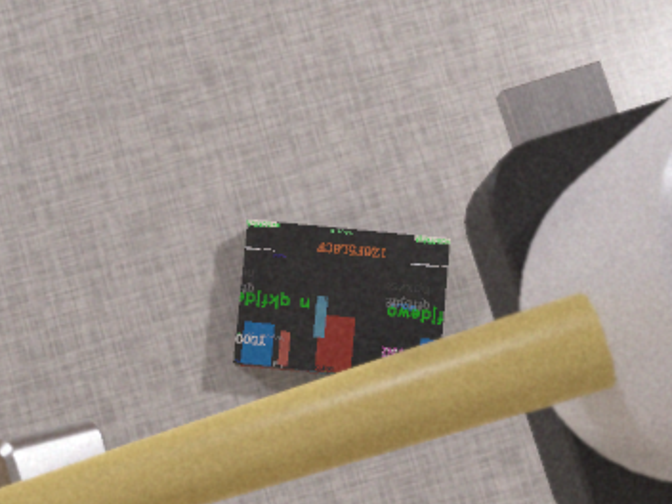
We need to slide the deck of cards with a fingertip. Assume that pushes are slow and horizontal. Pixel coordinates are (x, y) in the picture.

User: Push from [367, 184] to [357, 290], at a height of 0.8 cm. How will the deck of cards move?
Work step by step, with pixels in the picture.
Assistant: In the picture, it goes mostly down.
The center of mass is at [341, 302].
The push's line passes right of the center of mass.
Pushing down, right of the center of mass, turns it clockwise.
Answer: It slides, and turns clockwise by about 5° (seen from above).
